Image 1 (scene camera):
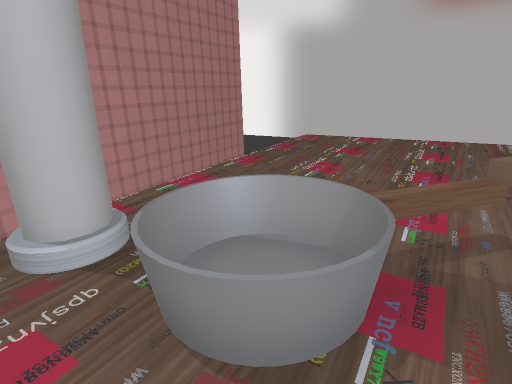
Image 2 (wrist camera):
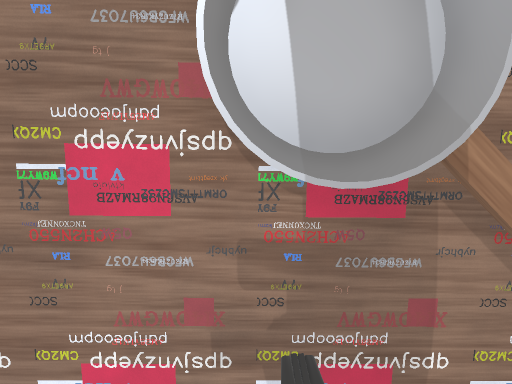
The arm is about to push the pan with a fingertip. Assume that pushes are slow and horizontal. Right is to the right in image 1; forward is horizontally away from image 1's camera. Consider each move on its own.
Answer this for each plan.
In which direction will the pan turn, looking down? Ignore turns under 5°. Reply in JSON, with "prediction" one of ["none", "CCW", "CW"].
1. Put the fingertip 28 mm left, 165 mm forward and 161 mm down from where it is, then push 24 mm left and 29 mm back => {"prediction": "CCW"}
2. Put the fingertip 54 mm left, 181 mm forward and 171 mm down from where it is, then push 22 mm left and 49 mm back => {"prediction": "CCW"}
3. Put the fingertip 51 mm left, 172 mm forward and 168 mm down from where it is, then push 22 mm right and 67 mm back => {"prediction": "CW"}
